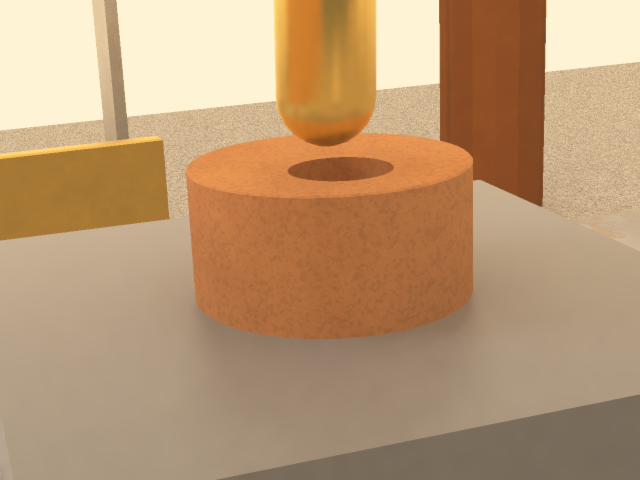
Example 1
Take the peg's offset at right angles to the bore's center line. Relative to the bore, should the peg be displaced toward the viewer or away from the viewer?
Away from the viewer
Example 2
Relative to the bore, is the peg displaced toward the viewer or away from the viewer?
Toward the viewer
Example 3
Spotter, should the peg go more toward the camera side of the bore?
No
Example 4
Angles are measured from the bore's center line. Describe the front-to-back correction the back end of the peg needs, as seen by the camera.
Leaning toward the camera
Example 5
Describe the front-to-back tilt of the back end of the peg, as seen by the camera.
Leaning away from the camera
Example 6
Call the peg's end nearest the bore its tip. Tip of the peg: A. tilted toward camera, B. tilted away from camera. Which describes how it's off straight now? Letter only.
A
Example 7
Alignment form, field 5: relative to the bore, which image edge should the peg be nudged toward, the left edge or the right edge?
Right edge
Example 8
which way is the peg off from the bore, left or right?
left
